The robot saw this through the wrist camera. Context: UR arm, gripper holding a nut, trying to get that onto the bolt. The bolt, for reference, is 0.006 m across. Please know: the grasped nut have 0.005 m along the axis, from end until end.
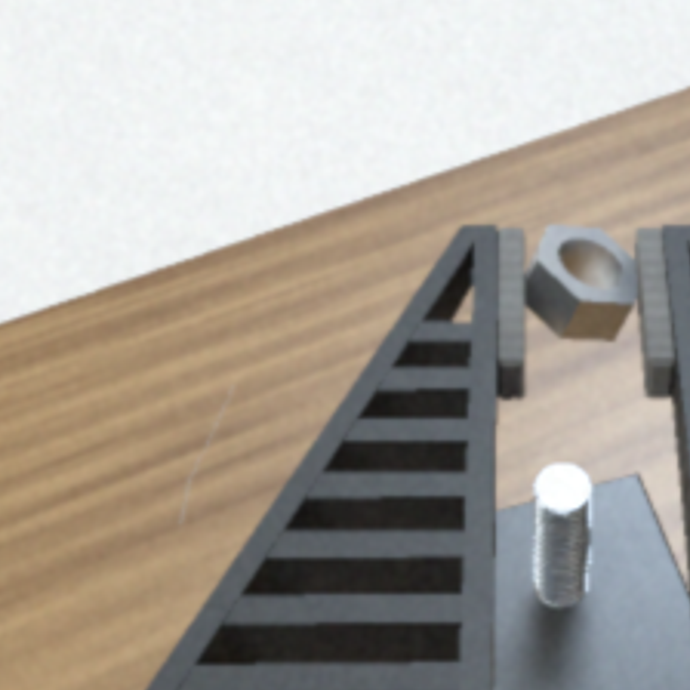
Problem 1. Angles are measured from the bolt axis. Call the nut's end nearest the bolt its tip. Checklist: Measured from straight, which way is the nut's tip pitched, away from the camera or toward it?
The tip is pitched 7° toward the camera.

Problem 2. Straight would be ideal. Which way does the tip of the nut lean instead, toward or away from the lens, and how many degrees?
Toward the lens, 7°

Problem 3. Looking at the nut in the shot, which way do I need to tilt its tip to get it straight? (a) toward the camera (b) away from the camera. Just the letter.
b

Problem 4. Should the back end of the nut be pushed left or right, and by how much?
Left, 21°

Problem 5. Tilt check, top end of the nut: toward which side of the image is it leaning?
Right

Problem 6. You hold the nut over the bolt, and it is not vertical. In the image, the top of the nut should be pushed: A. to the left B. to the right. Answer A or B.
A
